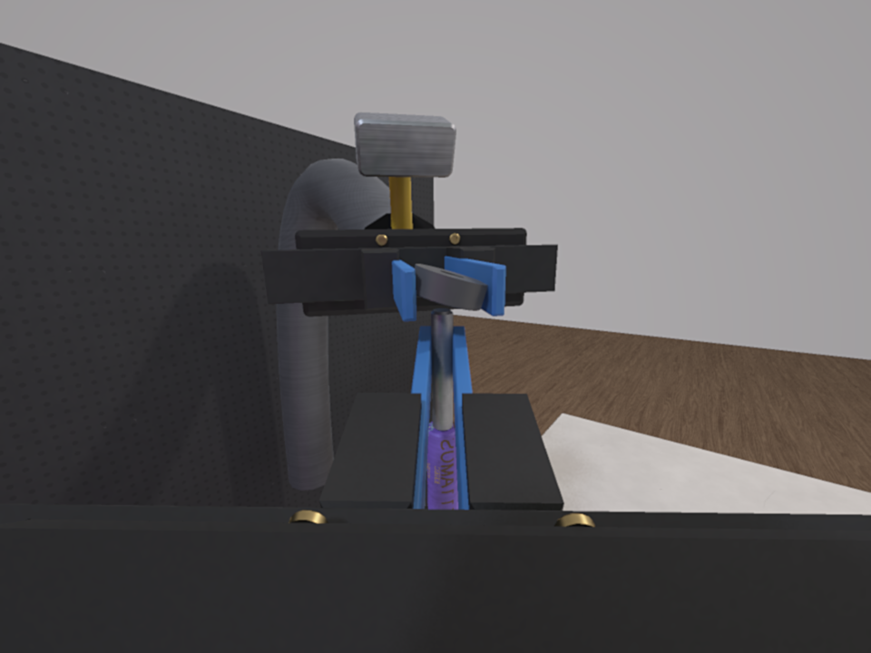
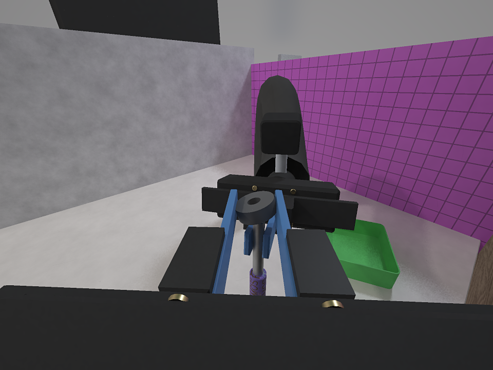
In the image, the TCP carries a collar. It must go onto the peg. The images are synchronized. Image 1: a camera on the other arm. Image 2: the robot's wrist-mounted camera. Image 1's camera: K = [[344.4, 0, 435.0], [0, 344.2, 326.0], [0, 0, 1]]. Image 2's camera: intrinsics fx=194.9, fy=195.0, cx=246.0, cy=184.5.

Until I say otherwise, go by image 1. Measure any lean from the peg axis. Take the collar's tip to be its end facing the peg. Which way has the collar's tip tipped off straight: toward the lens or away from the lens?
Toward the lens, by 2°.

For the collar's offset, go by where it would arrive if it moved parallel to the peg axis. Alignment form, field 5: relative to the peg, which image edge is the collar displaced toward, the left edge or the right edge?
Right edge

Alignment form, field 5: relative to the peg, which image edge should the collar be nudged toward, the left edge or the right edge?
Left edge

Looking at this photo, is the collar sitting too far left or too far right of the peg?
It's sitting too far right.

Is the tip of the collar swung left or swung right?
It's swung left.
